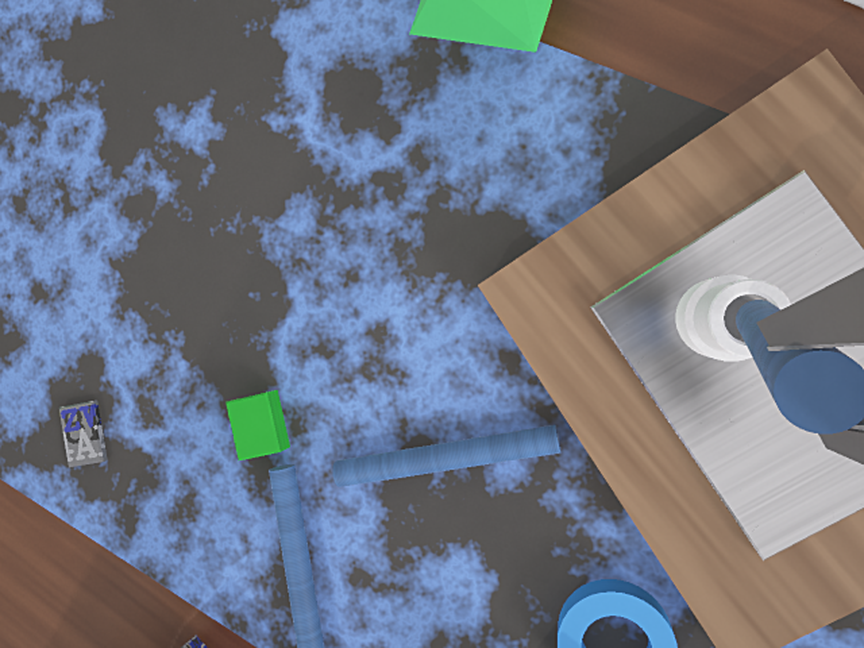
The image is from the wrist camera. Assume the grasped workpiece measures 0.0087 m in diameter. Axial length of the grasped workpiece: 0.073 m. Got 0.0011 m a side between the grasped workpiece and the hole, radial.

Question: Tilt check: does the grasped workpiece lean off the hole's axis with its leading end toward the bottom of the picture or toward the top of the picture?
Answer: up

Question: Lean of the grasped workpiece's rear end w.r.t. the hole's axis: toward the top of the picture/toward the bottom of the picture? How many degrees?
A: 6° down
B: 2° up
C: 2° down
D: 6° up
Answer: A

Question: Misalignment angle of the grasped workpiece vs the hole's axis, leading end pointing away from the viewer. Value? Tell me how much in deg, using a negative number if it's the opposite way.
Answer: 11

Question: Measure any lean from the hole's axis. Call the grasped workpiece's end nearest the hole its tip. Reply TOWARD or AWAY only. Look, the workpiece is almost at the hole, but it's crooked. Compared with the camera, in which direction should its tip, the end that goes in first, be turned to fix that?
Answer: TOWARD
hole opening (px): [751, 318]
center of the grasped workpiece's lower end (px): [758, 319]
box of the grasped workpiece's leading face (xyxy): [735, 299, 781, 339]
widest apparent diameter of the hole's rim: 53 px
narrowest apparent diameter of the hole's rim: 49 px
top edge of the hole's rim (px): [751, 293]
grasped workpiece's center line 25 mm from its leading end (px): [770, 334]
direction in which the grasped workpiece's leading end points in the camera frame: [0.40, -0.10, 0.91]
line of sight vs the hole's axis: 15°
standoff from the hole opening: 4.8 mm
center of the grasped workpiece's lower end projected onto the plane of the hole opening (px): [751, 319]
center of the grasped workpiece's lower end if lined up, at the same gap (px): [757, 318]
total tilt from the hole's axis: 12°
